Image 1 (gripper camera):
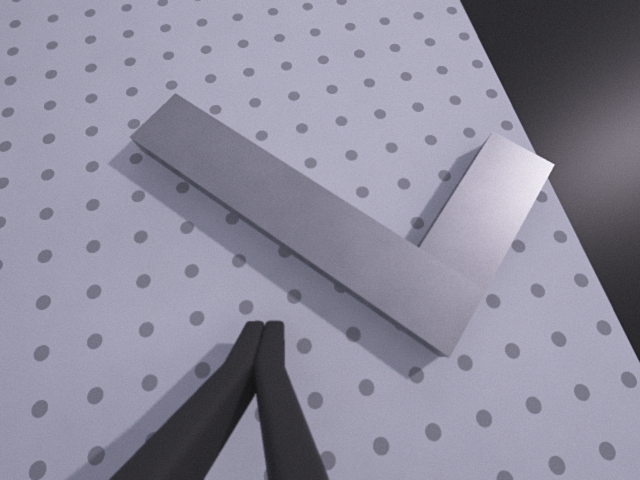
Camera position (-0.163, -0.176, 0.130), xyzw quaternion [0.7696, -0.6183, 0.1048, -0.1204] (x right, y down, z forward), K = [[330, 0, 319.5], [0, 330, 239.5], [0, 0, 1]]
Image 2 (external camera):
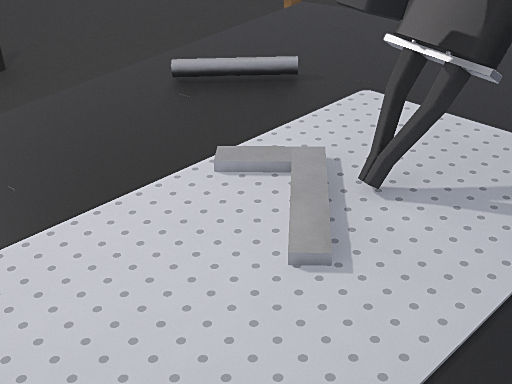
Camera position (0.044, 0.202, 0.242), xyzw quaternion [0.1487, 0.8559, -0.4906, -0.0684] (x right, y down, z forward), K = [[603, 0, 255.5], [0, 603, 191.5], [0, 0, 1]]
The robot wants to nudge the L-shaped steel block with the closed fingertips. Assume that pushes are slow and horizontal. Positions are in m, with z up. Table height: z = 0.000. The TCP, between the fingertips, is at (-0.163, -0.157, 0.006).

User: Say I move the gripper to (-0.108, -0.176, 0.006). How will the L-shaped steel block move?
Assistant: It slides along with almost no turn.
